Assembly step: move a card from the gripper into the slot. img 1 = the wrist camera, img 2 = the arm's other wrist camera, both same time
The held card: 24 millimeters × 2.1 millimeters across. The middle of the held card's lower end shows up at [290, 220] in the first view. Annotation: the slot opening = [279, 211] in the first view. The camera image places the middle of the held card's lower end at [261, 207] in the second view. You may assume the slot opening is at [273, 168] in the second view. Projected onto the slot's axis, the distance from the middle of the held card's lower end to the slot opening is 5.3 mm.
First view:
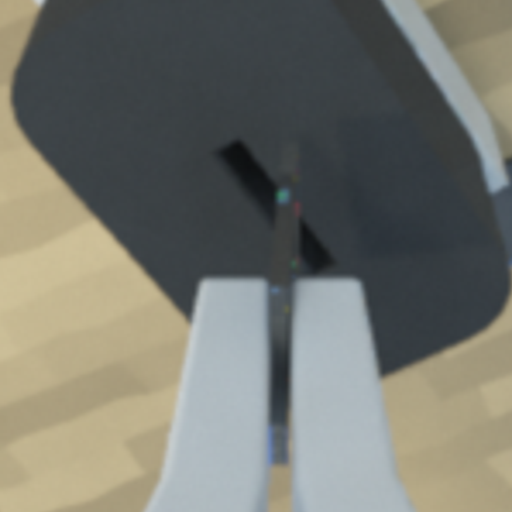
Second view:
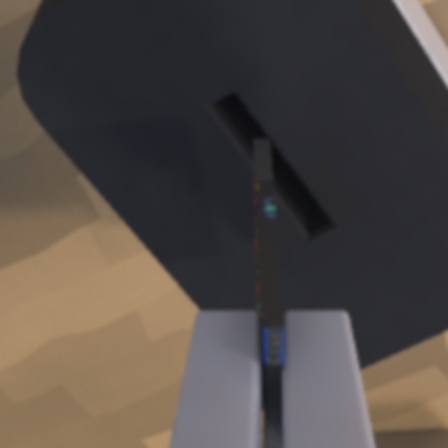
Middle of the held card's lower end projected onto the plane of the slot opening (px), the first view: [290, 195]
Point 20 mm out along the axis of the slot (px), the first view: [279, 312]
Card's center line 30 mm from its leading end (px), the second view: [272, 386]
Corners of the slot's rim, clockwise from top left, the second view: [210, 107], [234, 93], [332, 225], [309, 237]
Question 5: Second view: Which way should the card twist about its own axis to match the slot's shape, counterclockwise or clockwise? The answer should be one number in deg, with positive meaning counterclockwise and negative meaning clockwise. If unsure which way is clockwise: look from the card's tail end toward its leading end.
32
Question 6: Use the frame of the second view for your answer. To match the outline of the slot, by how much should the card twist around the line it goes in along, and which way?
Anticlockwise, 32°.
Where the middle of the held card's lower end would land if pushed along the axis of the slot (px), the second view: [262, 184]
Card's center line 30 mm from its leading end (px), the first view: [279, 368]
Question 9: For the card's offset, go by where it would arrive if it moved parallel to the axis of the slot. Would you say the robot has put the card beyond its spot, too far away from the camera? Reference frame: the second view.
Yes
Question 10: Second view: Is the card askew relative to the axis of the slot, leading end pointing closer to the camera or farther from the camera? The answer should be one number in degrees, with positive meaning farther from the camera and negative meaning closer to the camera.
-6
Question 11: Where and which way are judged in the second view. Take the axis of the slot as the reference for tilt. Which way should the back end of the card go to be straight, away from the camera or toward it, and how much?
Toward the camera, 6 degrees.
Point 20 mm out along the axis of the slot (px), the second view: [273, 259]
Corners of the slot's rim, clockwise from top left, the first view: [216, 153], [240, 140], [338, 266], [315, 277]
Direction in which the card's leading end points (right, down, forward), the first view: [0.05, -0.39, 0.92]
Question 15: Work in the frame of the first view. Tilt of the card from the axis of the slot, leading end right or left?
Right
